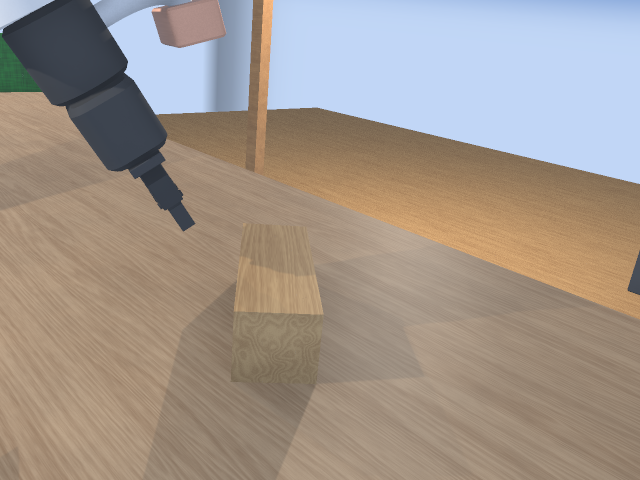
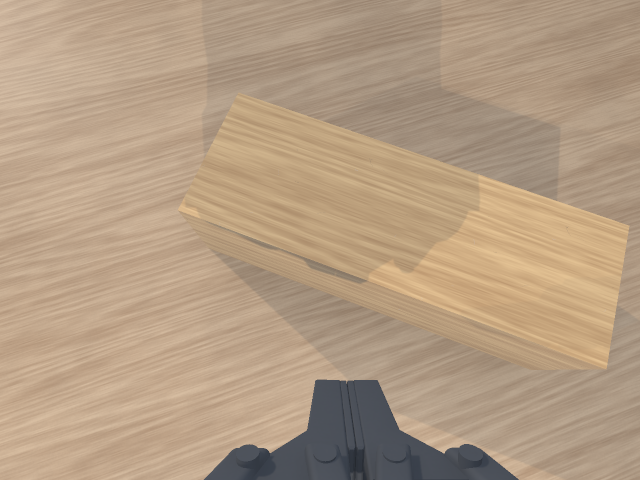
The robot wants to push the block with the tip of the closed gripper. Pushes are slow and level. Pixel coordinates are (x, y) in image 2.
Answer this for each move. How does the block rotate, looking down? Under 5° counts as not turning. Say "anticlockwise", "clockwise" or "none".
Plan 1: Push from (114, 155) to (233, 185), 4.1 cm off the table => none
